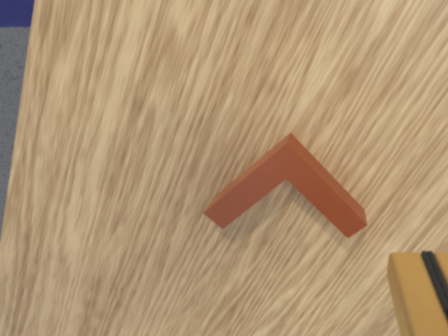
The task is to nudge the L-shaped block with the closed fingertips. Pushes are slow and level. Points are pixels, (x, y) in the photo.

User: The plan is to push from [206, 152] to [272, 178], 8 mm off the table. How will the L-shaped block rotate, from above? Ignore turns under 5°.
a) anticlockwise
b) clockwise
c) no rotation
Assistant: c
